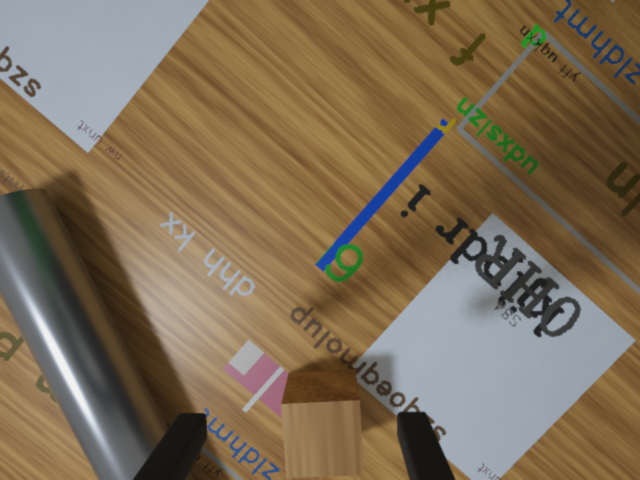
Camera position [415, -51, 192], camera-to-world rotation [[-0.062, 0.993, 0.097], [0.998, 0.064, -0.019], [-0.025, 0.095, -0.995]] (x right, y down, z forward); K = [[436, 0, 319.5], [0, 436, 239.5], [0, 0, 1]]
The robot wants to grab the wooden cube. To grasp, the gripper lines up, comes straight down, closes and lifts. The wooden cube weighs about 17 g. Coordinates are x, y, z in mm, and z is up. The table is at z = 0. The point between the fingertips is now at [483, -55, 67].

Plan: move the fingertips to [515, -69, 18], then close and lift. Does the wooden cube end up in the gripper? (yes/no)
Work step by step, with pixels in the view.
Open fingertips: [205, 436] and [340, 435]
Their height above the table: 18 mm
Way in: a finger hits the wooden cube at [344, 461].
Answer: no
